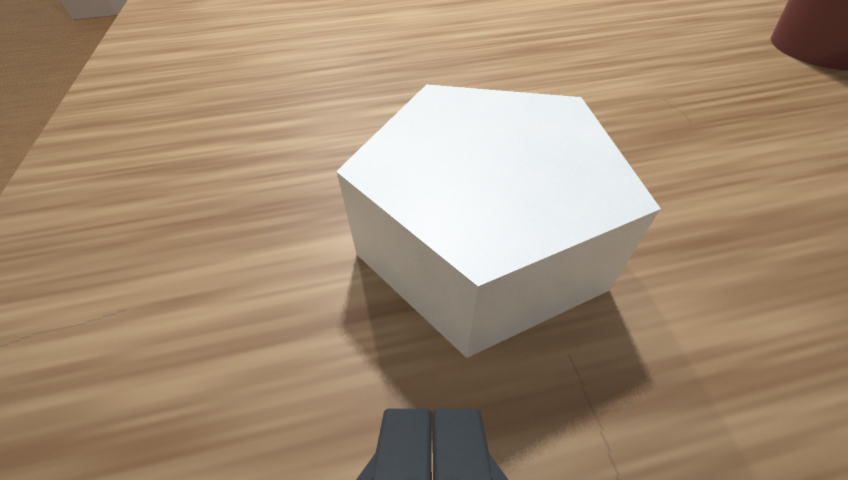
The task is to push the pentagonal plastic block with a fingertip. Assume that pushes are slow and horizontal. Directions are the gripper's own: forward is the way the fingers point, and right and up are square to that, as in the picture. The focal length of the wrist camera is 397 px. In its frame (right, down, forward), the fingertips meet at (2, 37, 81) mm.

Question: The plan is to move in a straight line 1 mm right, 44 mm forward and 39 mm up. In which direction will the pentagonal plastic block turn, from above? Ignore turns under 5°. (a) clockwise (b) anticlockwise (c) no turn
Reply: a

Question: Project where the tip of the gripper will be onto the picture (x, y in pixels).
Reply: (433, 214)

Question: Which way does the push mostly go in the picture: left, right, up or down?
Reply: up
